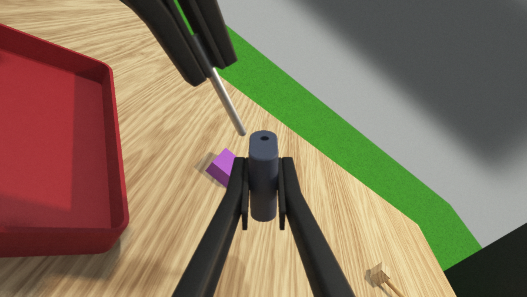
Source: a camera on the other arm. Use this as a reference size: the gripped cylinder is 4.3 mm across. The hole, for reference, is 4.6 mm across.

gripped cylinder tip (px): (243, 135)

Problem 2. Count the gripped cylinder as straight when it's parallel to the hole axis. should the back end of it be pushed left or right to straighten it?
right

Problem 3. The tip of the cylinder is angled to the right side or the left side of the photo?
It is angled to the right side.
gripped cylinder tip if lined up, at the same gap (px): (264, 128)
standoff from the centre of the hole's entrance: 5.8 mm

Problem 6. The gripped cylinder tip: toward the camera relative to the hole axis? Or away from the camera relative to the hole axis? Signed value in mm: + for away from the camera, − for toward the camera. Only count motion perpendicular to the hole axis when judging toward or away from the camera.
-6.9
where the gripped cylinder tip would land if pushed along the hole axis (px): (244, 145)
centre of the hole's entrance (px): (264, 138)

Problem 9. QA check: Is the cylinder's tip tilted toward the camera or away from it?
The tip is tilted 8° away from the camera.
